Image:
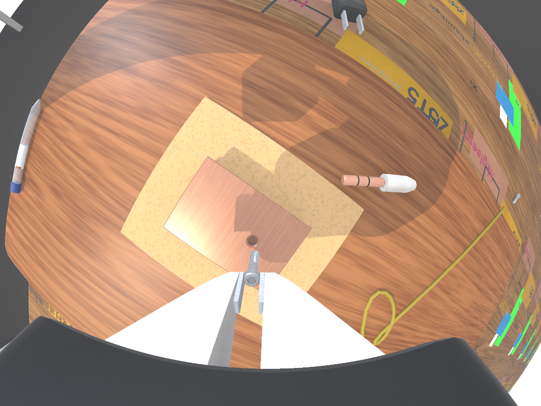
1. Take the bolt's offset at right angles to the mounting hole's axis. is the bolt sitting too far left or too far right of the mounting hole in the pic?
too far right

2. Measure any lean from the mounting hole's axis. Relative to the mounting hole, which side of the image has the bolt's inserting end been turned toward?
Right

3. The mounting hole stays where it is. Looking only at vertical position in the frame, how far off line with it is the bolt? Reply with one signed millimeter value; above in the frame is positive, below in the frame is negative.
-4.1 mm

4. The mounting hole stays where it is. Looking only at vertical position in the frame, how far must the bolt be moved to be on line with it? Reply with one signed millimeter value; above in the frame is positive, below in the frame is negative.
+4.1 mm

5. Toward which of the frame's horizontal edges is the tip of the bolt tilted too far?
Toward the top edge
